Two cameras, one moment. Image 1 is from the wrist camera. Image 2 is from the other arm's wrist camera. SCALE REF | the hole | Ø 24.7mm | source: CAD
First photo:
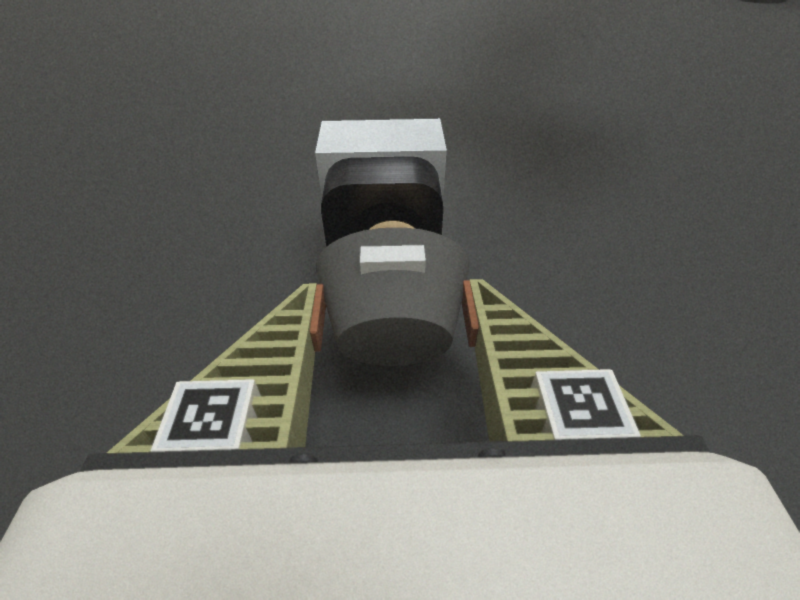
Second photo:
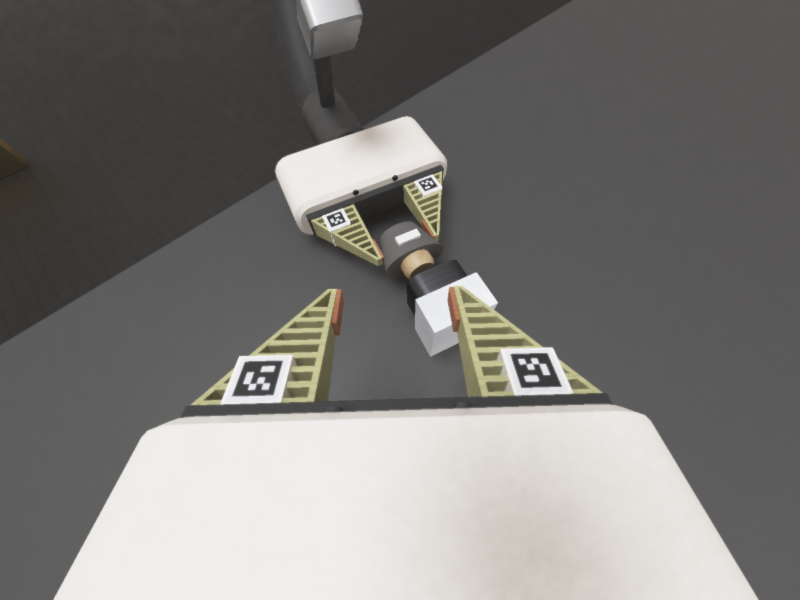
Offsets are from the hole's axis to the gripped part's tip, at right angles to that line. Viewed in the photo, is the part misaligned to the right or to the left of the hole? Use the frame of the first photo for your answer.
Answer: Right
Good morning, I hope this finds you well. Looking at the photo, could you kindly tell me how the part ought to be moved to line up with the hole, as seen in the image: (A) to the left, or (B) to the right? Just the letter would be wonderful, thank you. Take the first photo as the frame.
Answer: A
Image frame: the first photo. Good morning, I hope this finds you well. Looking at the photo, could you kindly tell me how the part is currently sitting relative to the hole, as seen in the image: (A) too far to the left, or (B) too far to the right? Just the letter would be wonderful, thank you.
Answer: B
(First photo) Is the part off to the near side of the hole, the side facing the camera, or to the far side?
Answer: near
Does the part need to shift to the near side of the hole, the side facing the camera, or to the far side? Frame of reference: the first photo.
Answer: far
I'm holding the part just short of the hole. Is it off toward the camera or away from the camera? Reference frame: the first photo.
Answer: It's off toward the camera.
